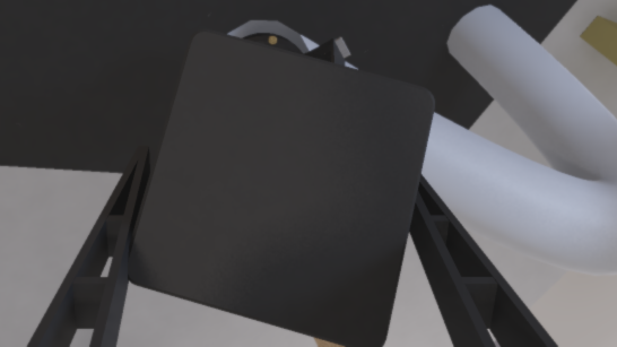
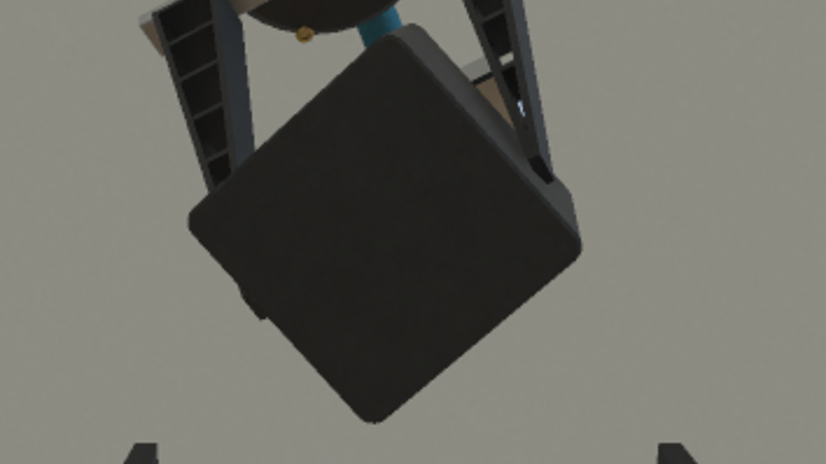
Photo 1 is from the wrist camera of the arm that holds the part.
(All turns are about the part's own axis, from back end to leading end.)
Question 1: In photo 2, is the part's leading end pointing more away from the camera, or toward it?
toward

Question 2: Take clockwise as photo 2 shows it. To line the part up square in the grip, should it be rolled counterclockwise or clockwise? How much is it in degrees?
15° clockwise

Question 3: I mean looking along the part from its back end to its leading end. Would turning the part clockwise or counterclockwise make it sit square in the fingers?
counterclockwise
